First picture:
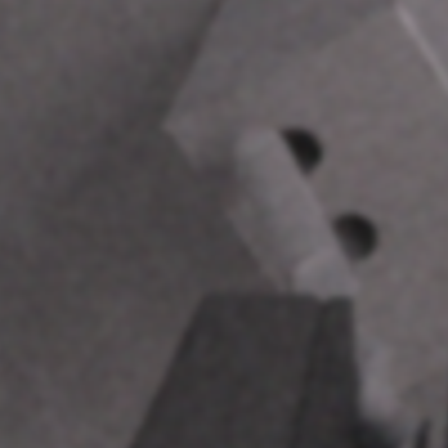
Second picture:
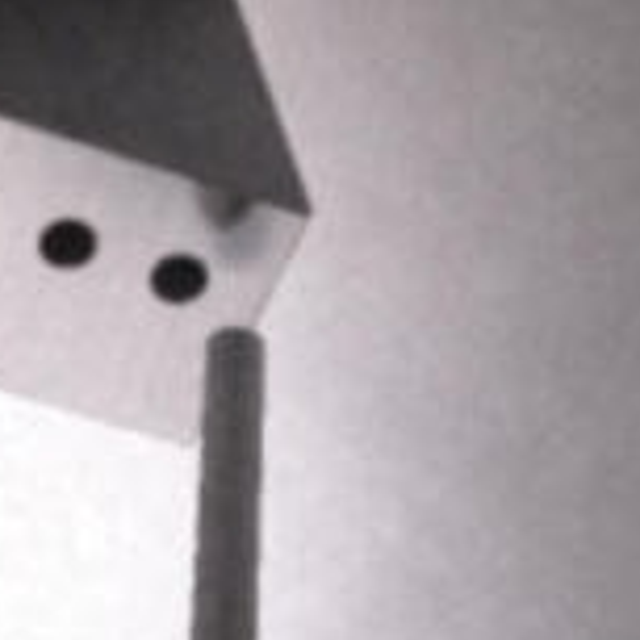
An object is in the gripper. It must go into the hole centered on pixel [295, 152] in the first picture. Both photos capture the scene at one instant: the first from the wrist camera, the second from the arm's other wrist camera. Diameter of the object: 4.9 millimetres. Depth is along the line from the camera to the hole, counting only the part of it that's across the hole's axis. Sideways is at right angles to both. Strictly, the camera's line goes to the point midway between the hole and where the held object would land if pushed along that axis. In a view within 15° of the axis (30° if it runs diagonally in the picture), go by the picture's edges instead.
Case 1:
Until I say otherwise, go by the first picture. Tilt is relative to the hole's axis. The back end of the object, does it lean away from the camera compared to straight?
No
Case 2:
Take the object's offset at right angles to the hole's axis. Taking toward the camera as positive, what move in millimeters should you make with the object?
-2.4 mm
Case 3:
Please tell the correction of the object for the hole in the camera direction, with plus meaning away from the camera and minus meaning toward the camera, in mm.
+2.4 mm
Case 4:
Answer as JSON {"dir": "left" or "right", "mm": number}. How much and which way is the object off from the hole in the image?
{"dir": "left", "mm": 3.1}
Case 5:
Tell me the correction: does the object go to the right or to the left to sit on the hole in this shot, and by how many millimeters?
To the right, 3.1 millimeters
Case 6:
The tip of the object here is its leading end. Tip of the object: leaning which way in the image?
Left
